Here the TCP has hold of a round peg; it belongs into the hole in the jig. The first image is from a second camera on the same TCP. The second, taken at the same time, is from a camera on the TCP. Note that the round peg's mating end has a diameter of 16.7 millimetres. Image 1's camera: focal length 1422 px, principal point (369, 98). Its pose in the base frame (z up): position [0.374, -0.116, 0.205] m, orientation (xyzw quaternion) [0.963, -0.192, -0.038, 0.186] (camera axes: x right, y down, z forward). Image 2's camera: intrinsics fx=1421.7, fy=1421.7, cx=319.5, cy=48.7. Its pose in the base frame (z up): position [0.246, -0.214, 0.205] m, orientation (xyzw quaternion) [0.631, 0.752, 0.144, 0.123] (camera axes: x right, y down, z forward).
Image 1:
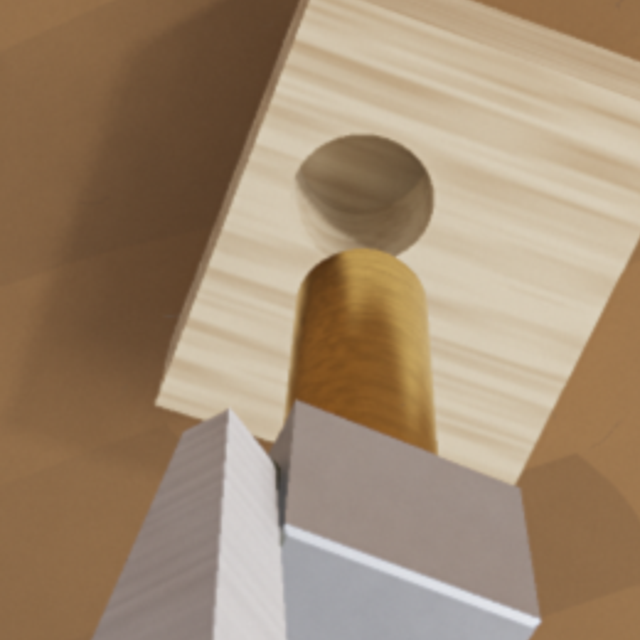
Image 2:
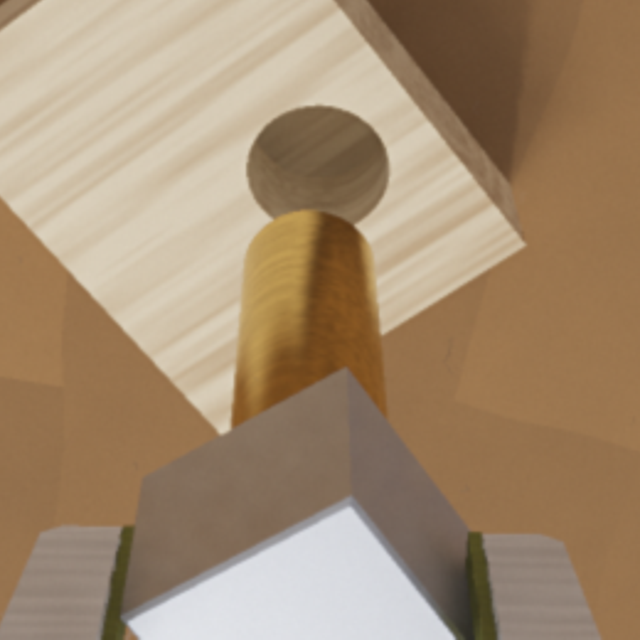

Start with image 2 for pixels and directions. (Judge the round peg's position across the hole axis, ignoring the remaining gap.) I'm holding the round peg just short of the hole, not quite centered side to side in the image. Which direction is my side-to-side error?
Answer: Leftward.
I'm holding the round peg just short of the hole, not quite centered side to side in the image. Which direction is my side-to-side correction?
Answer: Rightward.
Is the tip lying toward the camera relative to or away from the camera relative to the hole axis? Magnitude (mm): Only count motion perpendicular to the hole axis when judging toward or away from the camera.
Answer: 1 mm toward
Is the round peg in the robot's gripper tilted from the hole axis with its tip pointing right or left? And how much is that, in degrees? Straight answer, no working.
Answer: 0.5° left
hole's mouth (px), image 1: (362, 200)
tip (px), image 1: (361, 307)
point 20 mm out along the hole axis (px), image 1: (361, 266)
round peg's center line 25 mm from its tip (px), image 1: (359, 421)
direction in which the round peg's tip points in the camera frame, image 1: [0.00, -0.36, 0.93]
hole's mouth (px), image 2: (318, 170)
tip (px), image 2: (309, 268)
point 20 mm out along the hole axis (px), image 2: (317, 238)
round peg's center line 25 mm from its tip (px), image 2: (309, 386)
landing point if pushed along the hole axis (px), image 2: (311, 167)
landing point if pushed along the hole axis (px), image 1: (362, 207)
